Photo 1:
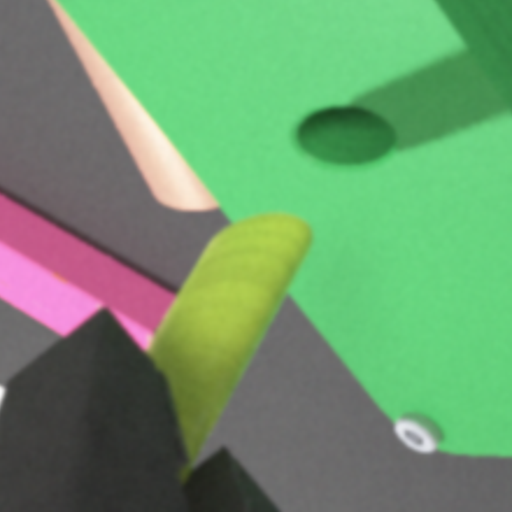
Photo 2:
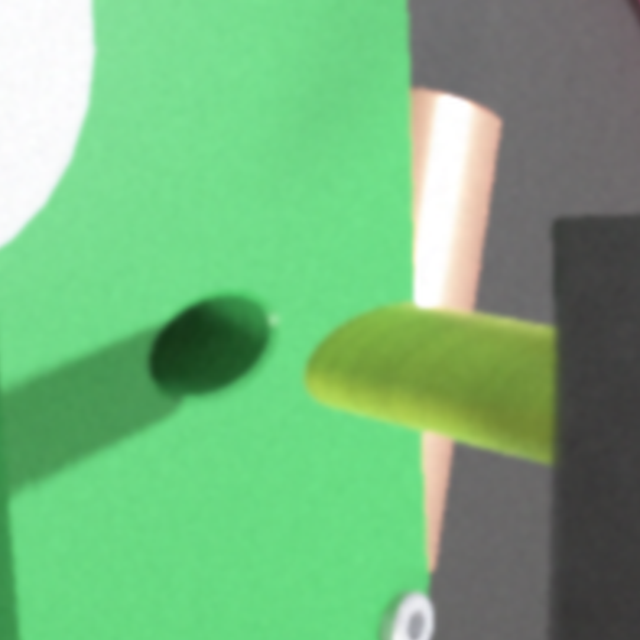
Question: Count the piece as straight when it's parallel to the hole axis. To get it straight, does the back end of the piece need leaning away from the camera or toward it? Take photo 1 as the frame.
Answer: Away from the camera
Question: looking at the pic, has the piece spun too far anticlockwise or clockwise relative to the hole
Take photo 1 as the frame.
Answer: anticlockwise
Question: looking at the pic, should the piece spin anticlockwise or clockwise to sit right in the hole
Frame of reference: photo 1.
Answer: clockwise
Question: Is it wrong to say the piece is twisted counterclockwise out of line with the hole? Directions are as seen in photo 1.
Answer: No
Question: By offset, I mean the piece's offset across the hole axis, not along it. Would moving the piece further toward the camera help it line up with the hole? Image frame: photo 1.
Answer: Yes
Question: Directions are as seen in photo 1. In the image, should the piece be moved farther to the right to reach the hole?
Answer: No
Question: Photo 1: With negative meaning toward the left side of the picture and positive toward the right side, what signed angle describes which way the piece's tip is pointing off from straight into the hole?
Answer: -7.3°
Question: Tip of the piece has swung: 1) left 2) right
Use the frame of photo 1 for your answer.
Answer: 1
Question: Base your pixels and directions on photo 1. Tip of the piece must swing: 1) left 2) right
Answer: 2
